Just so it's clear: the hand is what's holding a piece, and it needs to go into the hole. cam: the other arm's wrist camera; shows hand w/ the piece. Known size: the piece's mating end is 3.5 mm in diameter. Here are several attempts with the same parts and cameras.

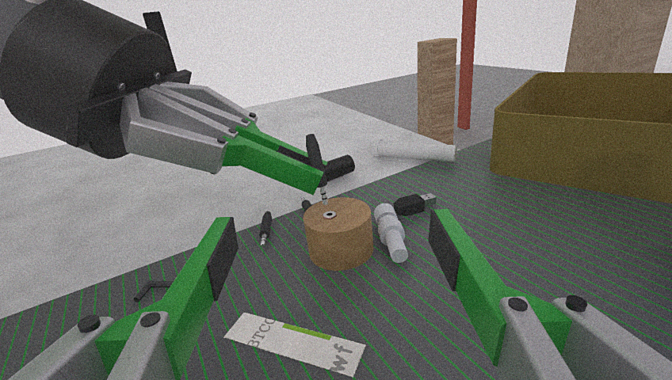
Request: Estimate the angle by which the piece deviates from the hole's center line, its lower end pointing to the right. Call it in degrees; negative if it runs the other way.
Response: 5
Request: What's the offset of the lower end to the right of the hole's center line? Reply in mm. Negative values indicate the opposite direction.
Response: -1.6

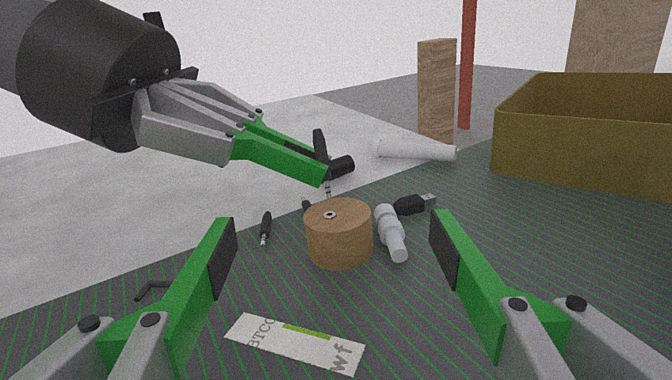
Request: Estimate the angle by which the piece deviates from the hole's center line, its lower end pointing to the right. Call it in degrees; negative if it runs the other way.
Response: 2
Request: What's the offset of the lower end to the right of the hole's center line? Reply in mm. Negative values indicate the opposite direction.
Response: 1.2

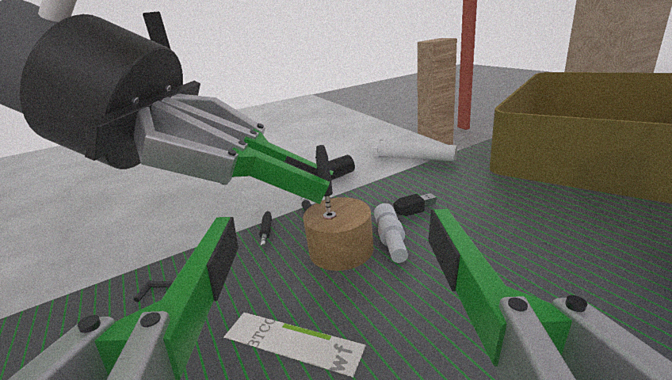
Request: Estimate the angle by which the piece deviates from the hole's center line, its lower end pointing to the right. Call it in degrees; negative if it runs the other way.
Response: 0
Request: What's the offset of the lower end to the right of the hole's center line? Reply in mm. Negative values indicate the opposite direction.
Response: 0.0

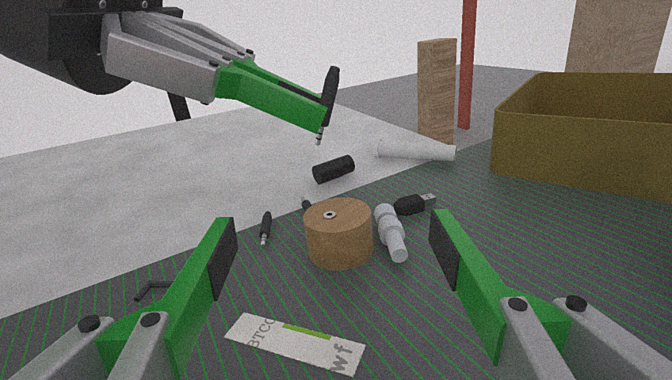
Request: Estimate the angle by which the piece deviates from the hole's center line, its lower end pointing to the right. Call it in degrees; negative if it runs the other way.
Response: -18
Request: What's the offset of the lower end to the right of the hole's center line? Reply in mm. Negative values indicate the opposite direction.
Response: -1.7

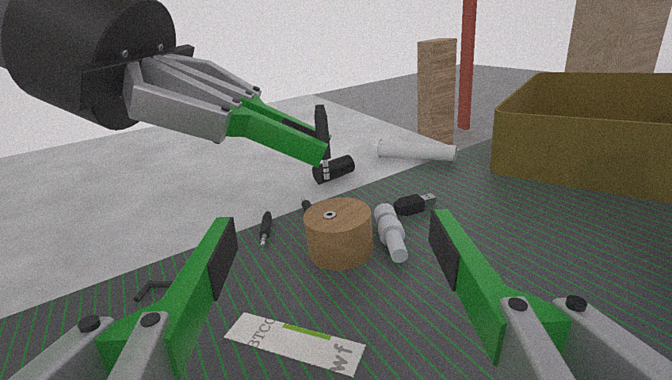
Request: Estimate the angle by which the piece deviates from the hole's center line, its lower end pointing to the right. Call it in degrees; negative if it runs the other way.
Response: -2
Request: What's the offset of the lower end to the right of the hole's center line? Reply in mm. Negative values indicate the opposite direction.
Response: 1.4

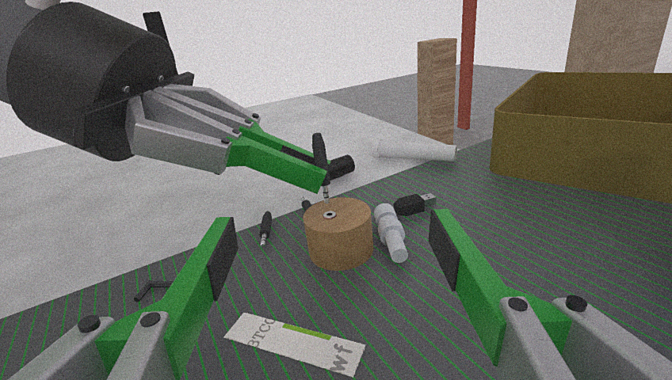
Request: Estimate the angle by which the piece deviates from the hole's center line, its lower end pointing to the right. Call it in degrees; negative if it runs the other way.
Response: 1
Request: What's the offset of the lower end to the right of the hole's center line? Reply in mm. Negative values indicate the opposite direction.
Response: -0.5

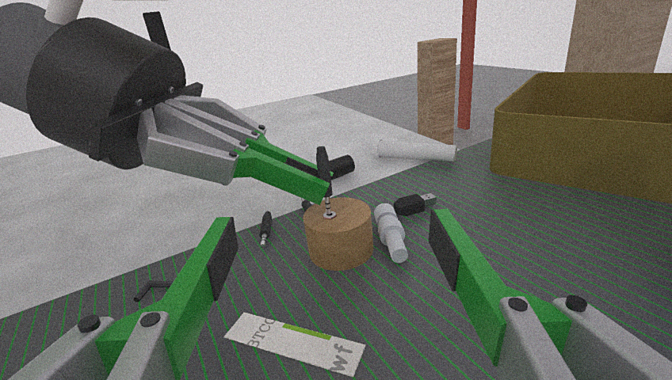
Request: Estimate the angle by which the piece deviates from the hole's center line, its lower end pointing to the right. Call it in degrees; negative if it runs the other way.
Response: -1
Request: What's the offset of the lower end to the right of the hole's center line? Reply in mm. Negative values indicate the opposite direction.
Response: -0.3

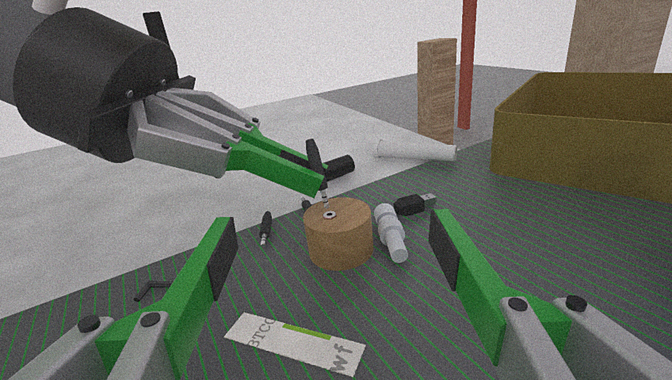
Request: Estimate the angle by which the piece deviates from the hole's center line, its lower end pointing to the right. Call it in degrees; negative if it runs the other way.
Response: 6
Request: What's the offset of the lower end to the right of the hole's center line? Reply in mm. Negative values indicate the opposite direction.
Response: -1.0
